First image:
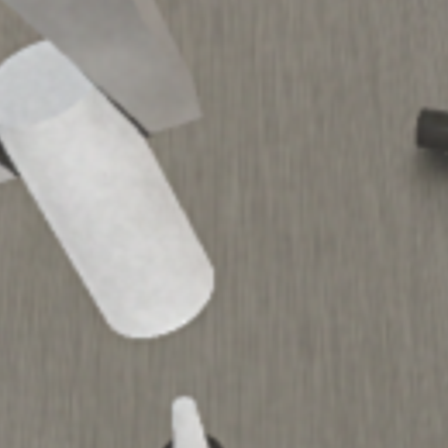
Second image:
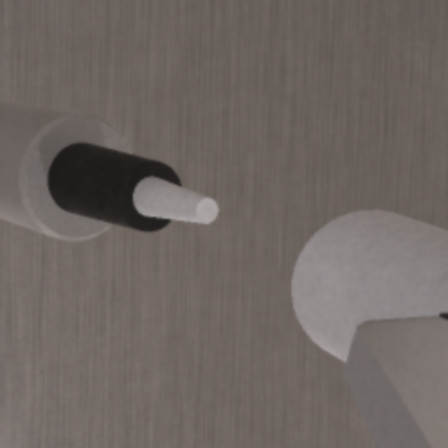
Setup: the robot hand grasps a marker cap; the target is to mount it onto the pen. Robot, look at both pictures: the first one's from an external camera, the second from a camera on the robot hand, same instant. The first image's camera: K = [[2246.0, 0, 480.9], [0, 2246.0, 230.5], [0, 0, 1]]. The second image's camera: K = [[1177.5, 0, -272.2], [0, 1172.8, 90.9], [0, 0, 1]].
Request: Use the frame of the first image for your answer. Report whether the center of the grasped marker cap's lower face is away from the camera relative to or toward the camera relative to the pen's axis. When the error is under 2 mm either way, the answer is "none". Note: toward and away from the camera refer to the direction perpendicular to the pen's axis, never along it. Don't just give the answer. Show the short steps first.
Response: The first image: leading end at (160, 294), pen at (183, 405)
The second image: leading end at (367, 285), pen at (207, 210)
Let g be the gap along the axis, d the offset away from the first image's camera, and s the offset to the right in the first image
s ≈ -0.8 mm
In the first image it looks 12.8 mm out along the axis: 0.67 g + 0.74 d = 12.8
In the second image it looks 13.8 mm out along the axis: 0.62 g - 0.3 d + 0.73 s = 13.8
Solving: g = 22.0 mm, d = -2.6 mm
Answer: Toward
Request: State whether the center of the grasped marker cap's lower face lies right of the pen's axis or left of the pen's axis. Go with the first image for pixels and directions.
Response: Left
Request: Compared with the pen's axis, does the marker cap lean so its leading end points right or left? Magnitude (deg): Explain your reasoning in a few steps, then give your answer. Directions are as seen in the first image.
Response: Leading end at (160, 294)
30 mm back along its center line: (55, 106)
If it were straight, that would be at (129, 92)
The difference has a component of 75.5 px left
At about 9.7 px/mm, that's 75.5 / 9.7 = 7.8 mm
Its tail end leans asin(7.8 / 30) = 15° that way, so its leading end points right
Answer: Right, 15 degrees
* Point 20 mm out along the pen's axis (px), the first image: (166, 289)
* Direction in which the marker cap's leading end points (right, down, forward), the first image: [0.27, 0.68, 0.69]
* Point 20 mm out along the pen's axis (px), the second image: (355, 249)
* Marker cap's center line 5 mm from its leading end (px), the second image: (400, 300)
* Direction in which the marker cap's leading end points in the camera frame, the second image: [0.01, -0.08, 1.00]
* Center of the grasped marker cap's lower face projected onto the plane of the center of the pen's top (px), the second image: (202, 237)
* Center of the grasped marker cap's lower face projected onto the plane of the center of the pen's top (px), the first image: (180, 422)
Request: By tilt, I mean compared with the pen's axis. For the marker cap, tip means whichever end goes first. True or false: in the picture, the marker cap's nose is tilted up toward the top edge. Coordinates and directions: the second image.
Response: True
